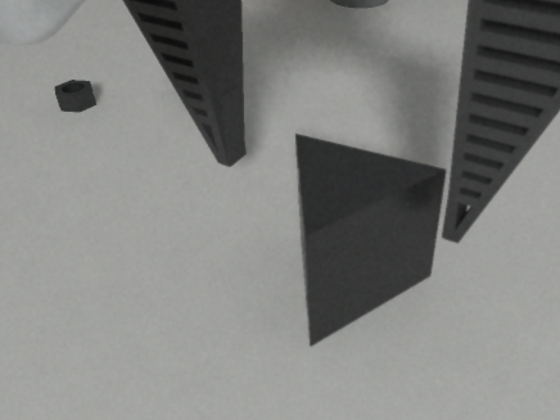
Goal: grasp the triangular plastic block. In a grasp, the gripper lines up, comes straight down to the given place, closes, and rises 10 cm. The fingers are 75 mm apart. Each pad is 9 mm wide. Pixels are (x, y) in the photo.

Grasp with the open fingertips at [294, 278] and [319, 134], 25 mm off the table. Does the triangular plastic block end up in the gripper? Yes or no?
No
